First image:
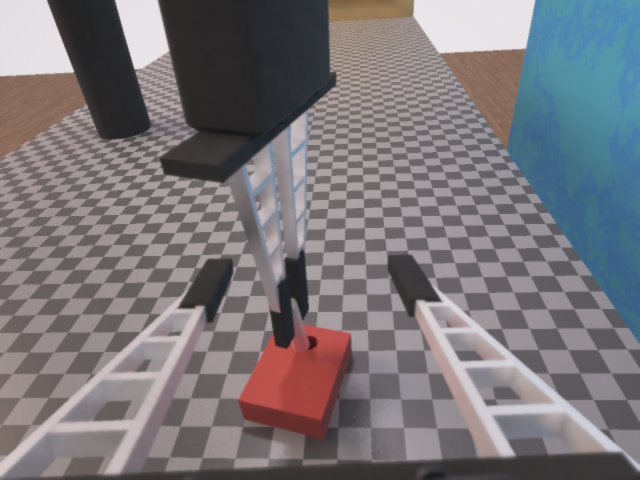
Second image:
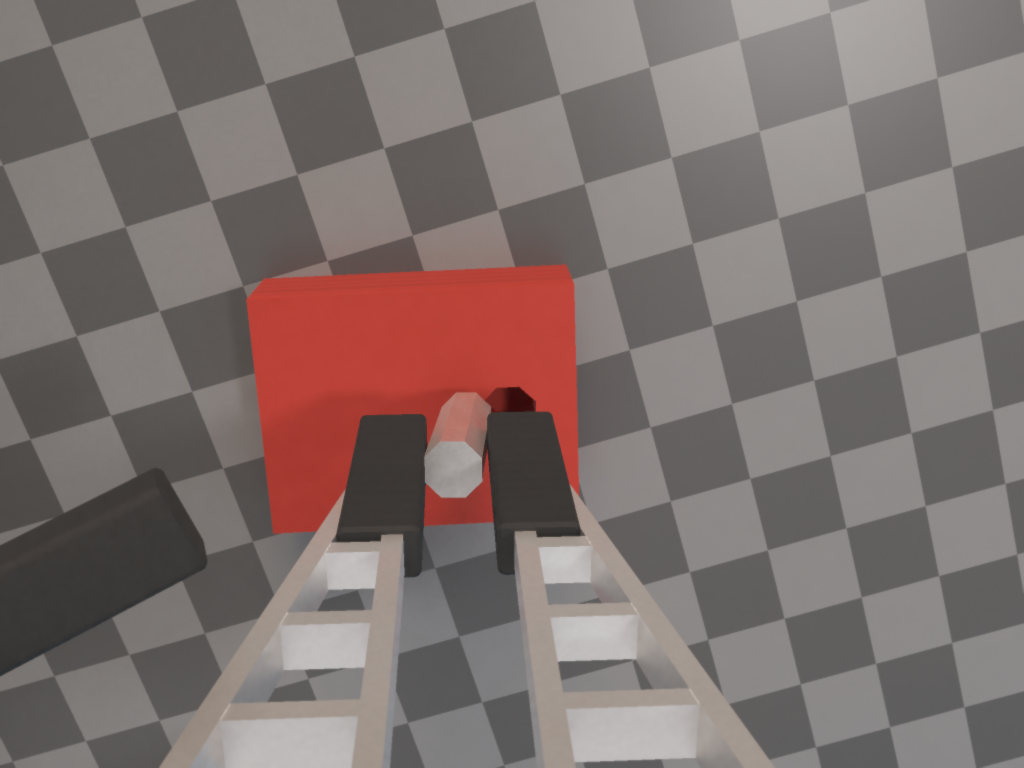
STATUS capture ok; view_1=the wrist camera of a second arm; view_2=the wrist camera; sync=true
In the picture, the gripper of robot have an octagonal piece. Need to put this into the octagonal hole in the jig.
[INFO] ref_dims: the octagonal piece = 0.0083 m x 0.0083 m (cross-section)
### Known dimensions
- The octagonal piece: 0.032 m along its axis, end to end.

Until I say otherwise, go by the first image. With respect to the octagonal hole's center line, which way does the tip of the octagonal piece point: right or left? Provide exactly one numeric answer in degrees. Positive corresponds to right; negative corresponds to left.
6
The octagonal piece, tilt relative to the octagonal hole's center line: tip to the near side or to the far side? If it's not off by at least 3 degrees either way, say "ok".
ok
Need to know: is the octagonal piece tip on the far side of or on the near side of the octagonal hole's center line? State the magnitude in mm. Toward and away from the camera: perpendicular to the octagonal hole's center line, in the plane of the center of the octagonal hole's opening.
near side, 5.9 mm
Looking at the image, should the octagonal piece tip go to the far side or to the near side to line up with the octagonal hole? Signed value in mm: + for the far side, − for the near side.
5.9
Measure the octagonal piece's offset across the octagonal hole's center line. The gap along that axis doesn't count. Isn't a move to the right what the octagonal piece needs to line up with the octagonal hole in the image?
Yes
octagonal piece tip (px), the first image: [301, 345]
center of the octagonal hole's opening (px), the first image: [309, 342]
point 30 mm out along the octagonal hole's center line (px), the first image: [304, 303]
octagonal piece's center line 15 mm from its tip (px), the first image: [295, 327]
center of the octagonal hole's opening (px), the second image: [508, 413]
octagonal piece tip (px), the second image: [466, 416]
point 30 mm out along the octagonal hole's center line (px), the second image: [515, 478]
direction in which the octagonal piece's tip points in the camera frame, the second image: [0.02, -0.21, 0.98]
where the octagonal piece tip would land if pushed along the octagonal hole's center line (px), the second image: [466, 407]
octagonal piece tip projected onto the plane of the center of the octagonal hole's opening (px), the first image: [302, 352]
